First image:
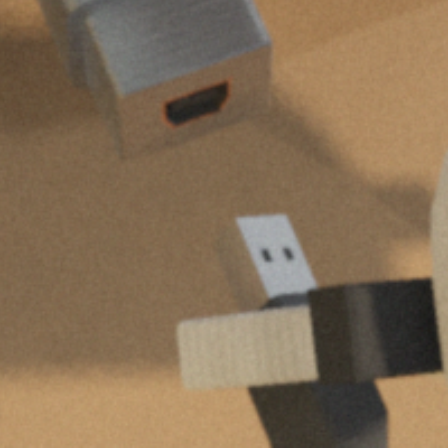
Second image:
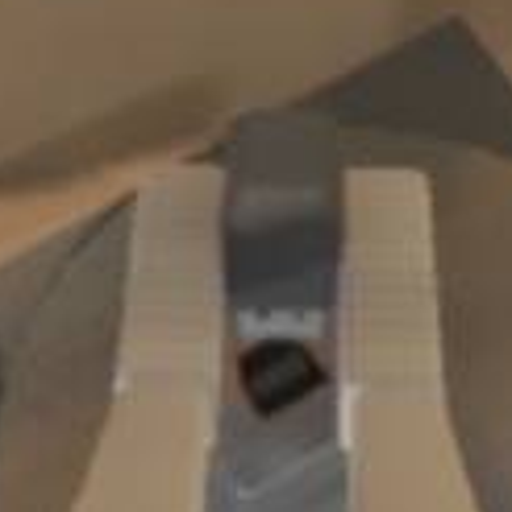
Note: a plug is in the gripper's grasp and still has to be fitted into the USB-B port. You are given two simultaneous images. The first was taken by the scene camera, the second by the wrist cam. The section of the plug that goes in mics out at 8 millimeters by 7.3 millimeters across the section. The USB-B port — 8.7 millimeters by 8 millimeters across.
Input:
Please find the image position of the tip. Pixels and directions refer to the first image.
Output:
x=245, y=229
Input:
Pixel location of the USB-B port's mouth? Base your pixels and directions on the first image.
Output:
x=196, y=105
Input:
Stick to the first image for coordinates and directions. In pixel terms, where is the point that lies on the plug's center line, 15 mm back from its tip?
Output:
x=290, y=336
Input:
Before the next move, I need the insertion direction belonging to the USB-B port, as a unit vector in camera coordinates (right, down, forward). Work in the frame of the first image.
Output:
[-0.35, -0.79, 0.50]
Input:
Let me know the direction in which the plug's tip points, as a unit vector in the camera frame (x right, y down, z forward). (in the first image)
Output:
[-0.33, -0.80, 0.51]
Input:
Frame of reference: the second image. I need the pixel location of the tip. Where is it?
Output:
x=281, y=304
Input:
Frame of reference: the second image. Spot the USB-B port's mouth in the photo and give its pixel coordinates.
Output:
x=277, y=371
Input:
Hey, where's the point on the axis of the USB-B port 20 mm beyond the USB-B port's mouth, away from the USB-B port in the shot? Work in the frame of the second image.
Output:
x=276, y=303
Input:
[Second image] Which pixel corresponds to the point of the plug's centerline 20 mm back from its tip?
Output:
x=283, y=220
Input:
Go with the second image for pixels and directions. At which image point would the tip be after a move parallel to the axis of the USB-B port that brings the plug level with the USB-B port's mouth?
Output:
x=282, y=366
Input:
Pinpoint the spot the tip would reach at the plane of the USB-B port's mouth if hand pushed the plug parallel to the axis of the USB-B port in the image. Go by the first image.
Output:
x=191, y=108
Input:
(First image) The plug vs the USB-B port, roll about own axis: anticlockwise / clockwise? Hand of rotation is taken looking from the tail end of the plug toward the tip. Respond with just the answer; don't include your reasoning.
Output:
Clockwise
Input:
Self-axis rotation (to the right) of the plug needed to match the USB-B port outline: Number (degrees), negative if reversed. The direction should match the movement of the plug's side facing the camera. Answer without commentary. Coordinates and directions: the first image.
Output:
-33
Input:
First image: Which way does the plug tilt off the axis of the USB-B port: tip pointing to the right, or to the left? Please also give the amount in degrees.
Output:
1° right
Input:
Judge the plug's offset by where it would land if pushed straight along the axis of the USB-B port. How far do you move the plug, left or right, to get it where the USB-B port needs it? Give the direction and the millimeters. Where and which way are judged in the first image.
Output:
0.8 mm right
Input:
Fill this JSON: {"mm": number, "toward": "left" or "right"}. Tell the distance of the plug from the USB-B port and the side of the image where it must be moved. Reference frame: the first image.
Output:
{"mm": 0.8, "toward": "right"}
